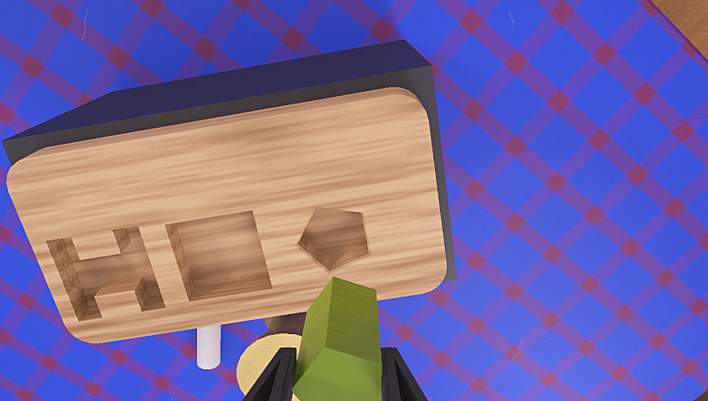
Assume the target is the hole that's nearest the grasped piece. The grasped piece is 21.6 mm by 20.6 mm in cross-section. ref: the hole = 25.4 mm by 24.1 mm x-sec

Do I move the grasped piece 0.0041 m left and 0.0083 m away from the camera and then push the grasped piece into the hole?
No. That move goes the wrong way. Swing the grasped piece's back end 7° away from the camera, pivoting on its leading end. Turn it 10° counterclockwise, as seen from its back end. Shift the grasped piece 0.0041 m left and 0.0083 m toward the camera. Then push it straight in.
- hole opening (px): (334,238)
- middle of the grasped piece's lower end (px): (345,310)
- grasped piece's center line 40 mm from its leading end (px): (341,385)
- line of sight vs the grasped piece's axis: 25°
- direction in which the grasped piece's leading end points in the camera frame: [0.01, -0.24, 0.97]
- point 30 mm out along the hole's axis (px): (332,281)
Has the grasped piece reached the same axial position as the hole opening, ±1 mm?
no
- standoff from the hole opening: 0.0325 m
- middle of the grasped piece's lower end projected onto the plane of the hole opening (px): (345,260)
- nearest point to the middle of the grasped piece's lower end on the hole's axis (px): (332,285)
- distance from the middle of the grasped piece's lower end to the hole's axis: 0.0092 m
